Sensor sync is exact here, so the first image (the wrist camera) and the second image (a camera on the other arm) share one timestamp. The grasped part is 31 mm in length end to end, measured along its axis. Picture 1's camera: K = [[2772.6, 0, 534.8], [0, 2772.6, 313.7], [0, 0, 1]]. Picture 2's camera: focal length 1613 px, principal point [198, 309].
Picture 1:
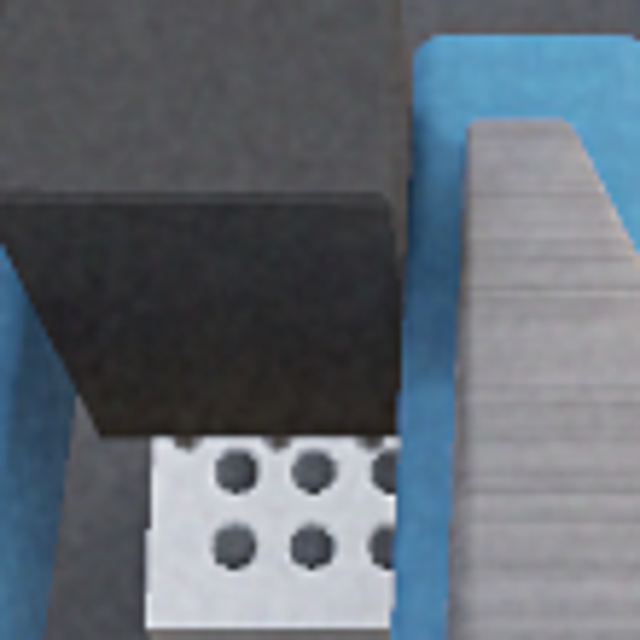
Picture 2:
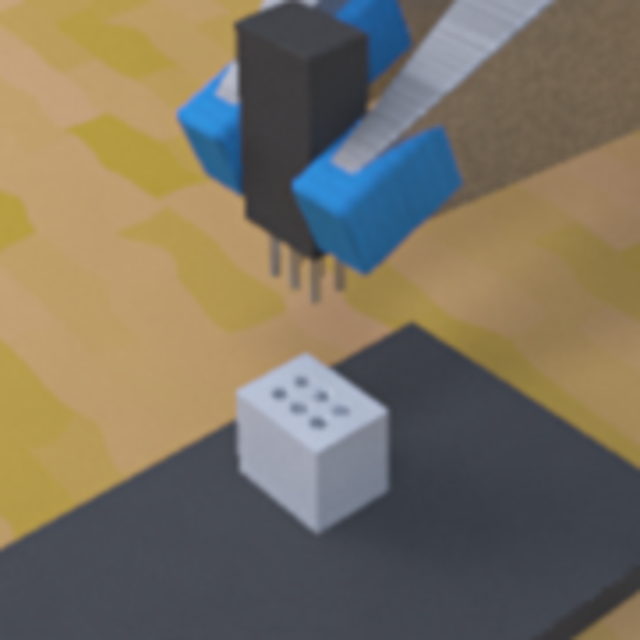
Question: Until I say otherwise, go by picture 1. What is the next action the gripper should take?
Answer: It's lined up and straight, so guide it straight in.
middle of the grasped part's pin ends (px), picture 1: [279, 392]
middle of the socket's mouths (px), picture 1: [312, 508]
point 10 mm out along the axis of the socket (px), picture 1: [294, 447]
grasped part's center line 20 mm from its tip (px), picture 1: [229, 209]
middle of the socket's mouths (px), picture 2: [310, 401]
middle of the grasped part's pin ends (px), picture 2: [307, 280]
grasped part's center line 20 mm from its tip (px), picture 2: [303, 123]
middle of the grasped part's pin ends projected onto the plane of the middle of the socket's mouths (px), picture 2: [309, 401]
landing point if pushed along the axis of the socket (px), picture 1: [313, 506]
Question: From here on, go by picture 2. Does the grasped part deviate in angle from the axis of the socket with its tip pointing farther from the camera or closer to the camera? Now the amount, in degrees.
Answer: 0°
